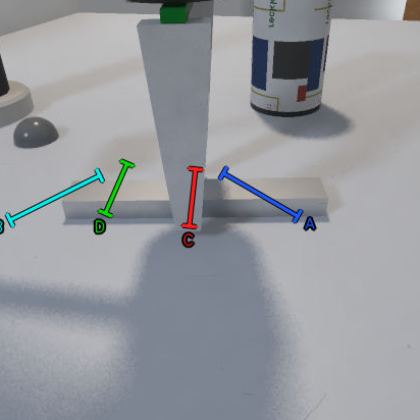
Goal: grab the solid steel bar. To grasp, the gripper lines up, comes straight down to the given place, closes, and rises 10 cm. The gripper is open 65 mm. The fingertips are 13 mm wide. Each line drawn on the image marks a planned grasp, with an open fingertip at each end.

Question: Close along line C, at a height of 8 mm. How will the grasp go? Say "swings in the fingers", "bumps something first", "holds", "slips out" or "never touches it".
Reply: holds
